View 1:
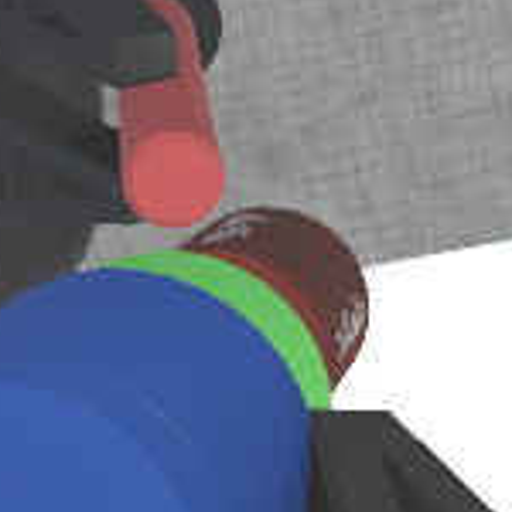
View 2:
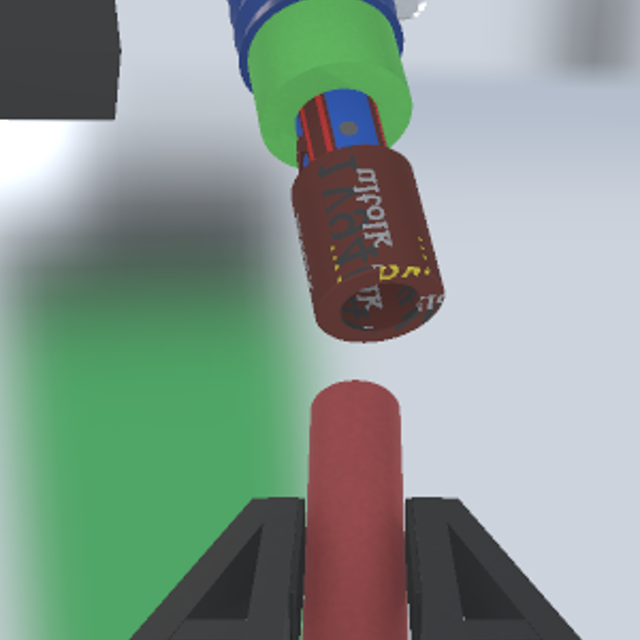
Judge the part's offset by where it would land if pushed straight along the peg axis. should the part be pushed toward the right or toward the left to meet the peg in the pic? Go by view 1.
toward the left

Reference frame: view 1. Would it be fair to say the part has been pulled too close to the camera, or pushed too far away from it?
pushed

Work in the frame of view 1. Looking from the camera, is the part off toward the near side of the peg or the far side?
Far side

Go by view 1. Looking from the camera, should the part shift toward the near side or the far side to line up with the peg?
Near side

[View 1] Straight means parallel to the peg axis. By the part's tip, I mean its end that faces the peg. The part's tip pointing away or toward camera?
away

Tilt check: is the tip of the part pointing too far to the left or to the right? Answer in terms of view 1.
right
